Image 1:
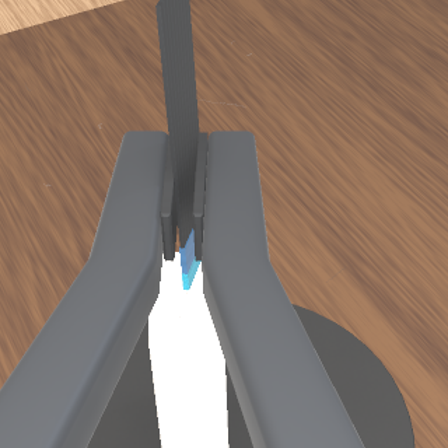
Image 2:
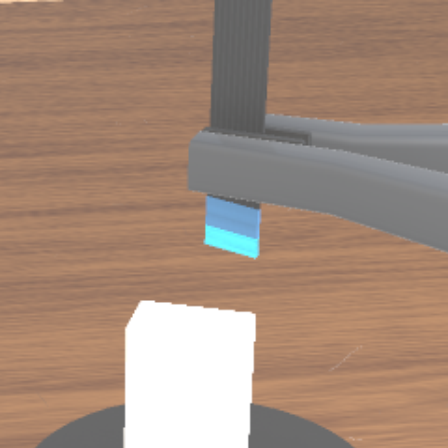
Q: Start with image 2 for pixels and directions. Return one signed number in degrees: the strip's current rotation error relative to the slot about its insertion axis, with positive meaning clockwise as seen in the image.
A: 21
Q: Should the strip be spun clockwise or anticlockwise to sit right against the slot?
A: anticlockwise
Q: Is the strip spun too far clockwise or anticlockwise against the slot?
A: clockwise
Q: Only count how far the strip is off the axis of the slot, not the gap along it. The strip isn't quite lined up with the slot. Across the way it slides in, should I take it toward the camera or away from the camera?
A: toward
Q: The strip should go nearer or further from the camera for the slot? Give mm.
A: Nearer, 1.5 mm.
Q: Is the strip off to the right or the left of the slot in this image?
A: The right
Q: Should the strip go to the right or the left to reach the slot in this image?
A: The left
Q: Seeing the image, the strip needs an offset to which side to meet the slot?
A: The left
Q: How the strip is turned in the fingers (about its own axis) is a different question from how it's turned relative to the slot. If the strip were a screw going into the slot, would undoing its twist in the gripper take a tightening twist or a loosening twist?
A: It would take a loosening twist of 15 degrees.
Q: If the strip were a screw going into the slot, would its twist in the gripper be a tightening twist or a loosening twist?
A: It would be a tightening twist of 15 degrees.
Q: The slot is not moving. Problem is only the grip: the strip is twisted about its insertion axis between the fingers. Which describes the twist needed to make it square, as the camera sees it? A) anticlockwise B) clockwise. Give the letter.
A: A
